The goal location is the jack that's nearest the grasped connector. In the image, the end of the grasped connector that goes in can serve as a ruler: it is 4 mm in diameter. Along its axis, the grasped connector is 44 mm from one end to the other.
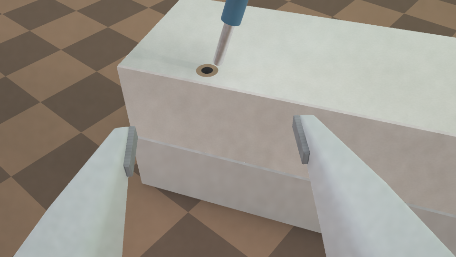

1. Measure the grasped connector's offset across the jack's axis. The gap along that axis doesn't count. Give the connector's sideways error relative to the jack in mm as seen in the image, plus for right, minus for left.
+3.9 mm
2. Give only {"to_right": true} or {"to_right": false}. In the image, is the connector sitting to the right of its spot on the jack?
{"to_right": true}
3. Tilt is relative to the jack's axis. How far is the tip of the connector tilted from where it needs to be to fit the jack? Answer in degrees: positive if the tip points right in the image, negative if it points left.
-17°
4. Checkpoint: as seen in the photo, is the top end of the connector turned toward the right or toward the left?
right
